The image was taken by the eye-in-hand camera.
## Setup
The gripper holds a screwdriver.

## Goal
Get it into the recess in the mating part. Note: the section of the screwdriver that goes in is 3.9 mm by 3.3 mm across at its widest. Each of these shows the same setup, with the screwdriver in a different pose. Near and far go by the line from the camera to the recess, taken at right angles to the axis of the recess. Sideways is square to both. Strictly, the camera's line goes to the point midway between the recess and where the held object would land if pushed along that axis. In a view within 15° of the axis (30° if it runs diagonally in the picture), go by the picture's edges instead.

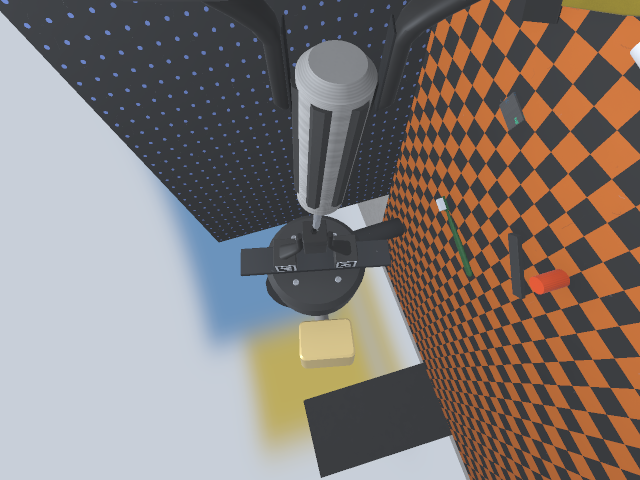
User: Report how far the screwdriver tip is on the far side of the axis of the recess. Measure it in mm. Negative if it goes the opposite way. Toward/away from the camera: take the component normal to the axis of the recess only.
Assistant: -8.1
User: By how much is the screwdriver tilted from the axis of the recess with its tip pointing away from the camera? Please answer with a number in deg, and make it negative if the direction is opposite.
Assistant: 0
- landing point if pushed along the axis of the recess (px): (316, 243)
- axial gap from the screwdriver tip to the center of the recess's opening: 27.2 mm

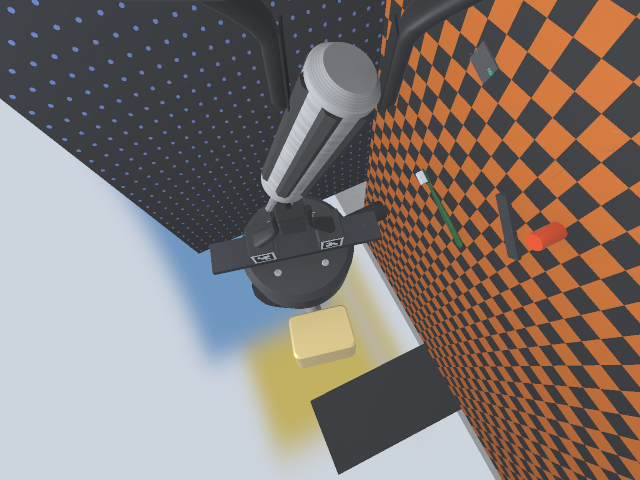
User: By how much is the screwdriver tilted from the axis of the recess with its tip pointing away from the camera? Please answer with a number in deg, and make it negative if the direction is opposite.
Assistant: +11
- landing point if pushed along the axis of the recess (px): (268, 209)
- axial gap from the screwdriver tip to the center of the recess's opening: 0.7 mm

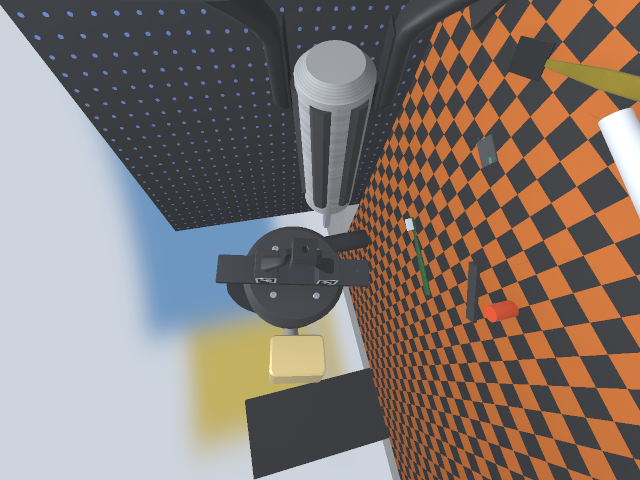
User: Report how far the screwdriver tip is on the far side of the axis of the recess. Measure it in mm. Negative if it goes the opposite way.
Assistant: +7.2
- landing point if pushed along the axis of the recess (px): (317, 242)
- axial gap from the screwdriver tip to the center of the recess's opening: 29.1 mm

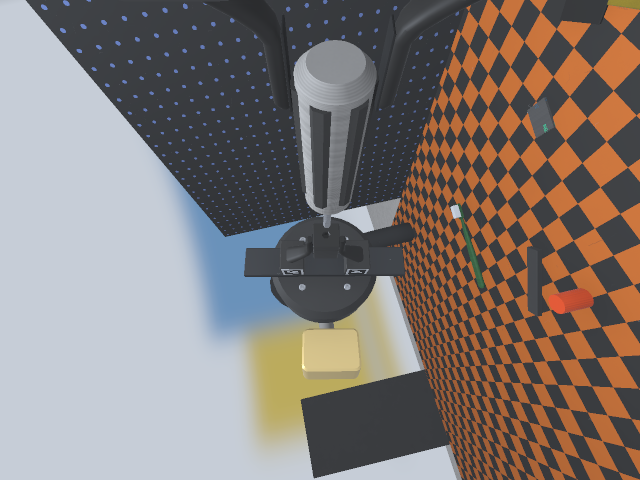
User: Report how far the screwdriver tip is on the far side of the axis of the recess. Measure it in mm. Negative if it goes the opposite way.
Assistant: +0.1
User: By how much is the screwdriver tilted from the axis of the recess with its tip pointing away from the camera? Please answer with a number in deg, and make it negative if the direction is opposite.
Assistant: 0
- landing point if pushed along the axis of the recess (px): (326, 234)
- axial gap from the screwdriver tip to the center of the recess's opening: 14.1 mm

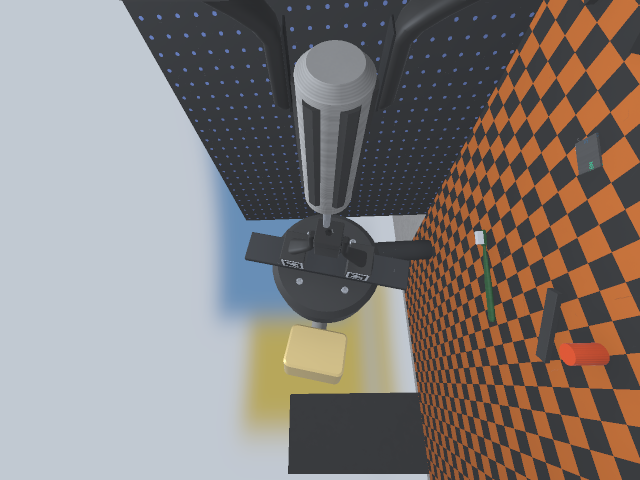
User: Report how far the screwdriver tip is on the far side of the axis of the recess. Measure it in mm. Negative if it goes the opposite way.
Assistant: +0.5
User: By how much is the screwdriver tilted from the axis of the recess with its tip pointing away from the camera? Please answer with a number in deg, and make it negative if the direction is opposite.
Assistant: 0
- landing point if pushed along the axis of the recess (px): (326, 231)
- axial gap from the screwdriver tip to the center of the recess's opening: 8.6 mm

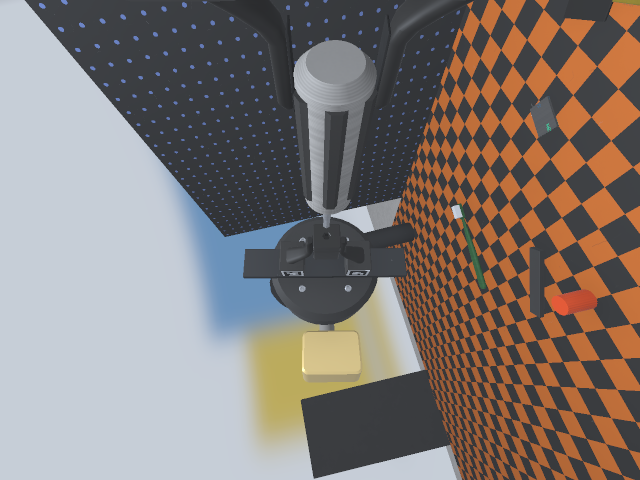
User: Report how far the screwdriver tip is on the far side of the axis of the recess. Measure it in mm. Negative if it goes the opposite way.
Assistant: +1.9
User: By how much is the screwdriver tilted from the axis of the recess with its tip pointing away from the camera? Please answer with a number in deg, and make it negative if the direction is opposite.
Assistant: 0
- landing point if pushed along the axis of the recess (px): (325, 232)
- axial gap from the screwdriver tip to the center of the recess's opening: 10.9 mm

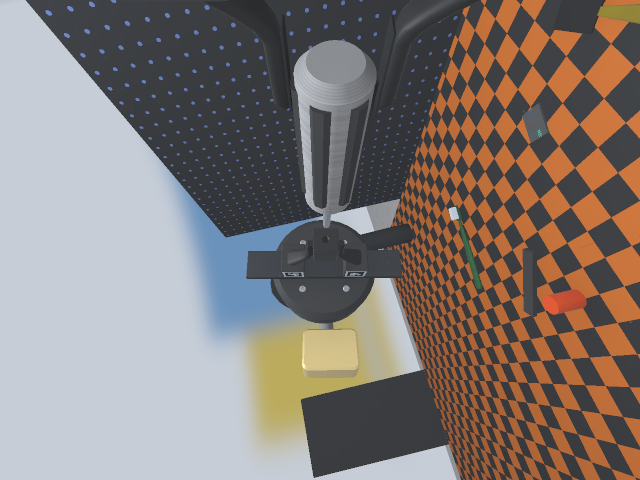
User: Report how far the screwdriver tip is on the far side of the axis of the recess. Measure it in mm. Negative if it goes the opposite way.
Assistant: 0.0
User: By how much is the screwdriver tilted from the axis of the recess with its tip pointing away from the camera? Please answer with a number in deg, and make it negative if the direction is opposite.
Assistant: 0
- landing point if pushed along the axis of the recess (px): (325, 239)
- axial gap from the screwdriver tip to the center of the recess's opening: 22.1 mm

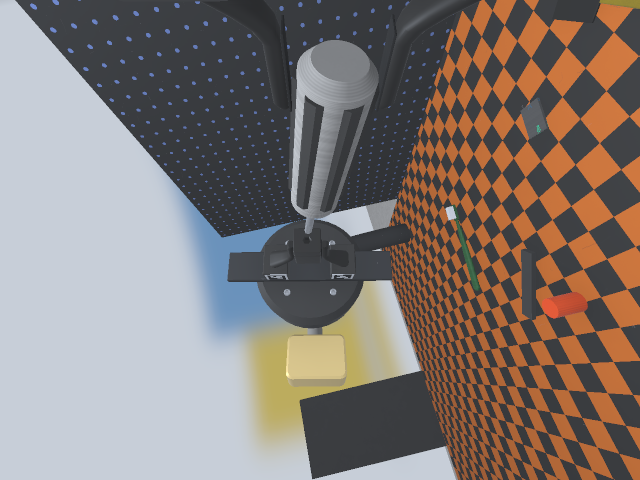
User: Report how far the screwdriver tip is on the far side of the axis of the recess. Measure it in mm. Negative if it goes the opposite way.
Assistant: +1.0
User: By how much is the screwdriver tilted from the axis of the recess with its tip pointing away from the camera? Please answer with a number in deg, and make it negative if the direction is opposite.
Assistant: -2
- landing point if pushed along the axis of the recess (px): (308, 238)
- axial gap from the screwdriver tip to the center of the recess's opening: 10.8 mm
